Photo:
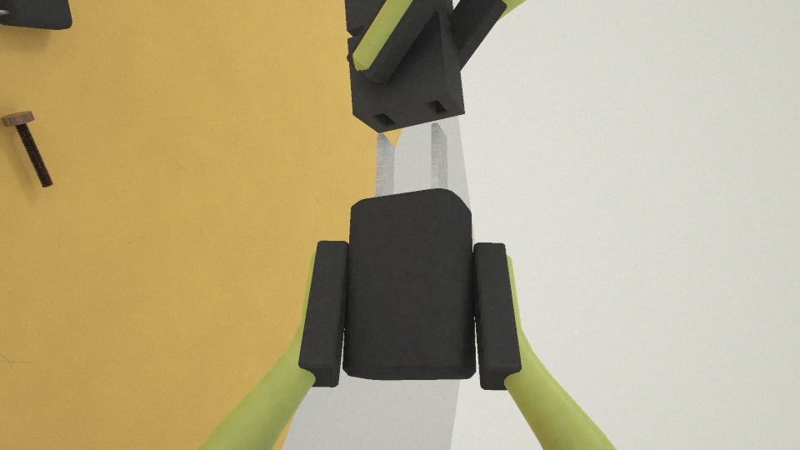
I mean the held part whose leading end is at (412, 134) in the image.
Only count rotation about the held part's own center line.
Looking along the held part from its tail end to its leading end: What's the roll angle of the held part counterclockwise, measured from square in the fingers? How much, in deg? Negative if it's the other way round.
21.6
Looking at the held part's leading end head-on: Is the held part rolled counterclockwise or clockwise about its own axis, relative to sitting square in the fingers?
Clockwise
